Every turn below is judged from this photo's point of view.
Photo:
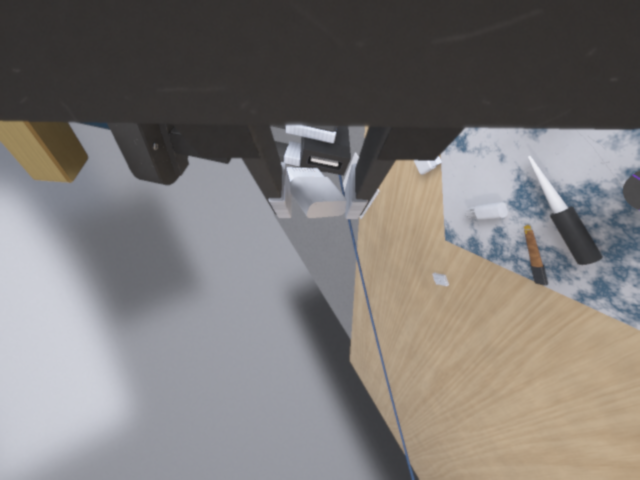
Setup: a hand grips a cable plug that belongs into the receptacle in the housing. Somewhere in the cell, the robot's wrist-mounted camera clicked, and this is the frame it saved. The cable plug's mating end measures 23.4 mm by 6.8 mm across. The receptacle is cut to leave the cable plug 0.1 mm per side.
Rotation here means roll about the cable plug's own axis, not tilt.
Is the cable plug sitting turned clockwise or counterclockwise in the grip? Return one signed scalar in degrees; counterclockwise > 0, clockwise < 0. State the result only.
-21
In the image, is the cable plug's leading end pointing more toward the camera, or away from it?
away
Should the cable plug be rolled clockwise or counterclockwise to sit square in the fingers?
counterclockwise
